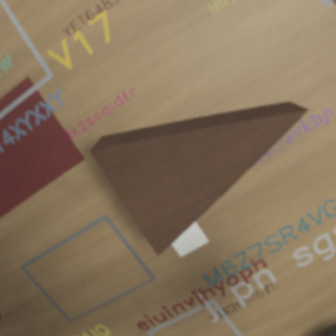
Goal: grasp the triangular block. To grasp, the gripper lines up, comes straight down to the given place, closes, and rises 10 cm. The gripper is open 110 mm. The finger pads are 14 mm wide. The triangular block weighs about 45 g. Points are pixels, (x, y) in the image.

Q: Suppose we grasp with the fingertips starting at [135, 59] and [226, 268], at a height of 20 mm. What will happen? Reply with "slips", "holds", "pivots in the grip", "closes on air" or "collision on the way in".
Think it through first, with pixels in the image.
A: Way in: clear.
The fingers overlap it by 9 mm from their tips.
Width at the pads: 43 mm
Once gripped, the pads press on it about 20° from head-on.
Weight: about 45 g
Center of mass: [184, 165], 1 mm horizontally from the middle of where it's gripped
The pads can hold that.
Answer: holds
